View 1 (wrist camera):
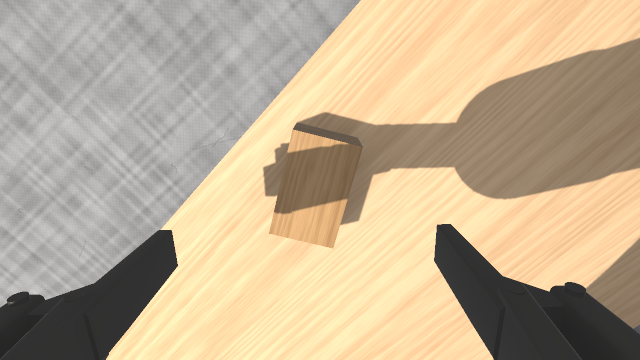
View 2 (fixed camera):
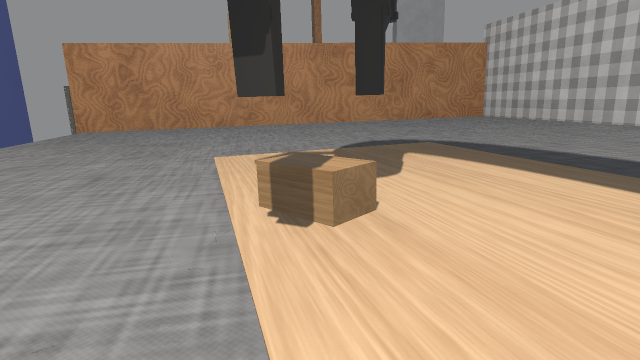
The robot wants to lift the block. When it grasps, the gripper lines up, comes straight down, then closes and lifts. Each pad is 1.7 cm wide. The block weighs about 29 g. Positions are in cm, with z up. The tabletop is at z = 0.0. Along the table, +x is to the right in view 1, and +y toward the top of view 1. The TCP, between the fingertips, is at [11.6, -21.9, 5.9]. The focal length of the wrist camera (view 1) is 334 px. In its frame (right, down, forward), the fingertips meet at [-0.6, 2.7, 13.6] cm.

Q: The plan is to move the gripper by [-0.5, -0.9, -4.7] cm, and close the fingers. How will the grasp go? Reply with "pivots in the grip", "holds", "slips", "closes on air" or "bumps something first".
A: holds
